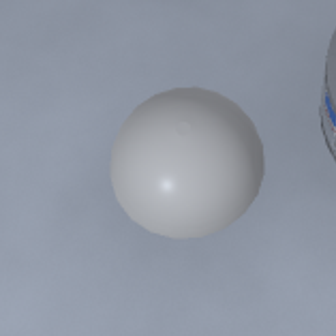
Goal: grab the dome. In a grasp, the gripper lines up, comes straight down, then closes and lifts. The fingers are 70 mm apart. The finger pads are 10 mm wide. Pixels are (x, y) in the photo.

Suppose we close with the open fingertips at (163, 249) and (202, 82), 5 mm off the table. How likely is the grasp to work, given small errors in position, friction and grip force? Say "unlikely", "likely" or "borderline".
likely
